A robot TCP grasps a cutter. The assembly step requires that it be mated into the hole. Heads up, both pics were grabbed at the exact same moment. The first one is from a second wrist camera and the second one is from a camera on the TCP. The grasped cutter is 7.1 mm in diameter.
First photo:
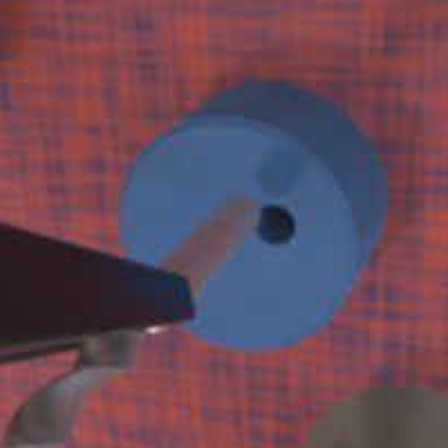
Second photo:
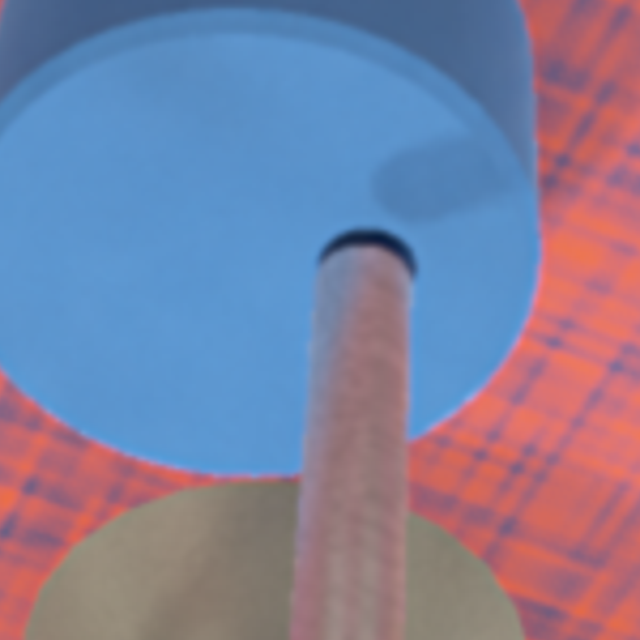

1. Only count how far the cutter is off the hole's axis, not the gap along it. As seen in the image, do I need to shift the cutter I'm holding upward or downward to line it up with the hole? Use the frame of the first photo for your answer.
downward
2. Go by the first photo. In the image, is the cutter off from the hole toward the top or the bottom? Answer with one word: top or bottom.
top
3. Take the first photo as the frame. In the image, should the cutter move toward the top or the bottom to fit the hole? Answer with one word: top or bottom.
bottom
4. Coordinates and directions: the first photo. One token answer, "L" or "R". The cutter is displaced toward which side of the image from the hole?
L
